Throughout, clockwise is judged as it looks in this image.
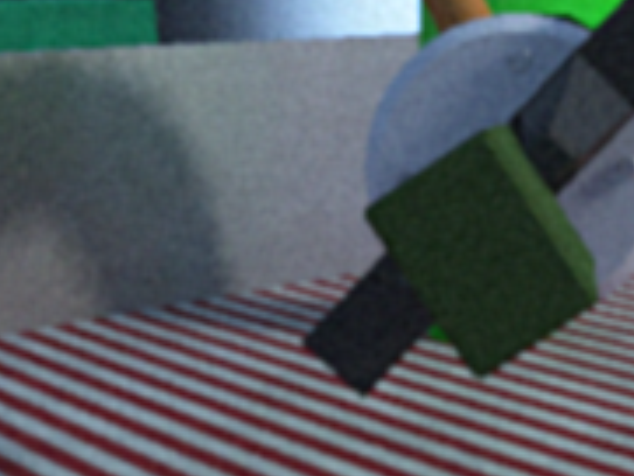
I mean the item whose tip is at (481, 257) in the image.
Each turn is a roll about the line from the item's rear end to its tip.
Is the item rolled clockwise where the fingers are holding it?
yes

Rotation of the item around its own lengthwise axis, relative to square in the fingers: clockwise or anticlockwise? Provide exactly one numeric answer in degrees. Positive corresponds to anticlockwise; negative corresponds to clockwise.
-13
